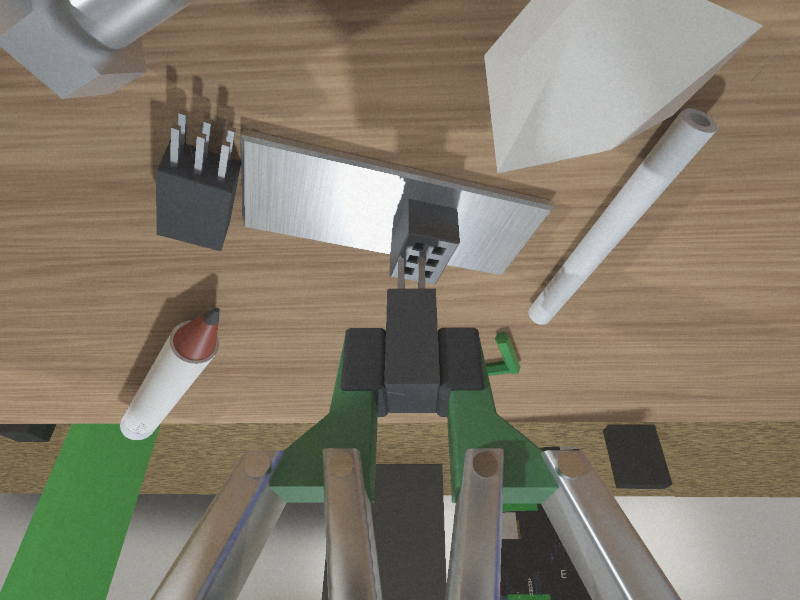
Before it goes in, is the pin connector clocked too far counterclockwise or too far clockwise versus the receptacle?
counterclockwise

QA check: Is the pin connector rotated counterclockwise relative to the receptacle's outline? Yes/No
Yes

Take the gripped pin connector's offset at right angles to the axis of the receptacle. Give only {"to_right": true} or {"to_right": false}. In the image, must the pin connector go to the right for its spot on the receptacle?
{"to_right": true}

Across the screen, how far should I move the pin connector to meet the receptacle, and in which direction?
3 mm to the right

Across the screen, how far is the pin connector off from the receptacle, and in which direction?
3 mm to the left
